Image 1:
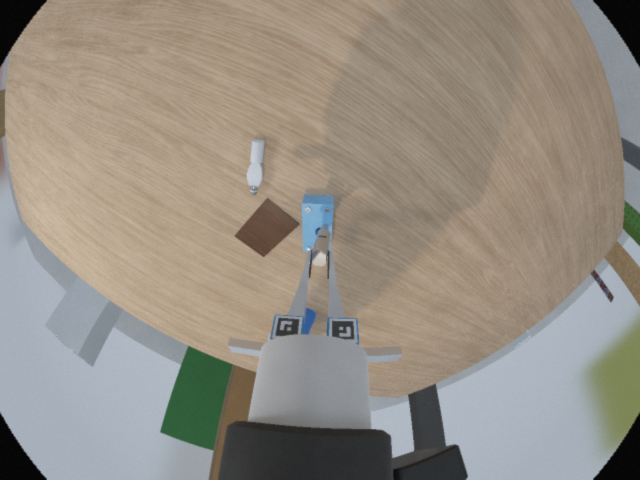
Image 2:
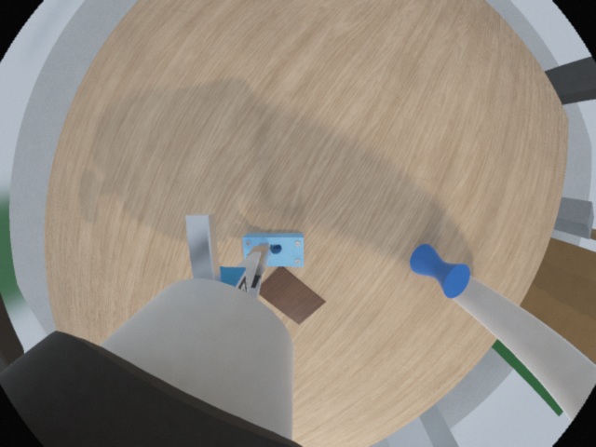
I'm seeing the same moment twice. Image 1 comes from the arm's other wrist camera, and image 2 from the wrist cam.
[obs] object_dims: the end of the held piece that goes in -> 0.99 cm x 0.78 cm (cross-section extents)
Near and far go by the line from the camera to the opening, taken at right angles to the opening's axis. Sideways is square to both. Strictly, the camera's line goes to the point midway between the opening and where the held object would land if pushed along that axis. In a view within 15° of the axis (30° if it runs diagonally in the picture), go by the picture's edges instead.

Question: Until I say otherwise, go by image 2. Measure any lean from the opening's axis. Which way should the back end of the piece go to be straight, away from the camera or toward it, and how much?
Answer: Toward the camera, 6.3 degrees.
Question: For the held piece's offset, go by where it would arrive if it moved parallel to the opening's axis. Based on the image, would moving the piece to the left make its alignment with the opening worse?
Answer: Yes
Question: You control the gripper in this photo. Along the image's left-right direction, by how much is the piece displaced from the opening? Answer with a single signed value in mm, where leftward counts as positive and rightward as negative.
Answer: +10.2 mm
